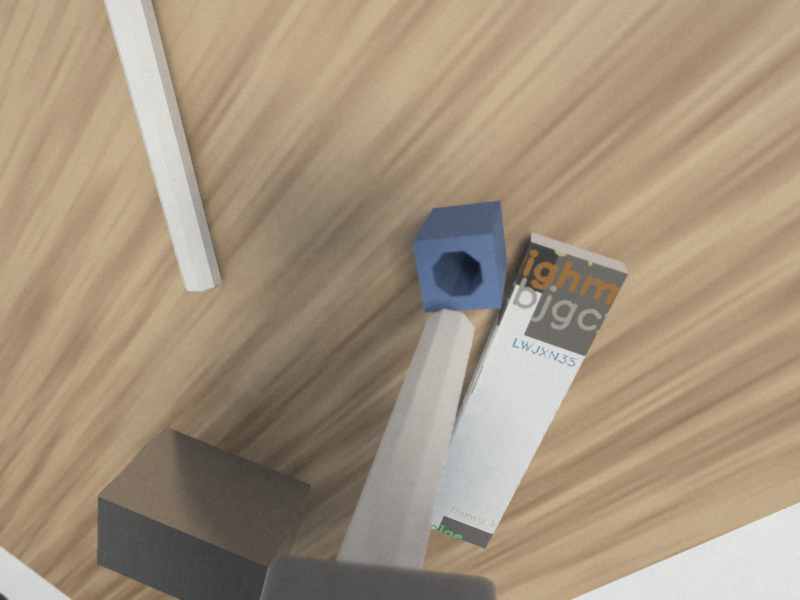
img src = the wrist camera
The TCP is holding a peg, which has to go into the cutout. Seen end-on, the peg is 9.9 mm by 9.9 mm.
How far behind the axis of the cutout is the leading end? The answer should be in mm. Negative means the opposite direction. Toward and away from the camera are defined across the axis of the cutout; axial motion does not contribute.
9
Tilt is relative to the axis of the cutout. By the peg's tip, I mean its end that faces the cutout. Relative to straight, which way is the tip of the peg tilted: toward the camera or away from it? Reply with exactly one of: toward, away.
toward
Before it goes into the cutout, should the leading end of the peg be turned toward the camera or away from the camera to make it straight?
away
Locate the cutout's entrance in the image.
(457,275)
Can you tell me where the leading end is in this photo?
(450,329)
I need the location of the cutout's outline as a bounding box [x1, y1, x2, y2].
[432, 252, 481, 297]
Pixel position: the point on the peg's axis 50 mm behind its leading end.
(392,523)
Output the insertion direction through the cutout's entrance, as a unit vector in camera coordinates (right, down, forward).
[0.23, -0.42, 0.88]
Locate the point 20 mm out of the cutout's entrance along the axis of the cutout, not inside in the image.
(442,316)
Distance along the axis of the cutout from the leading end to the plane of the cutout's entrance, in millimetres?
8 mm
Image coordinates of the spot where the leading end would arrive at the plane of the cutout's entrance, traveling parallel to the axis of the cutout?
(455,312)
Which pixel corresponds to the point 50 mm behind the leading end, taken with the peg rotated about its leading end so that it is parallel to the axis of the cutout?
(394,510)
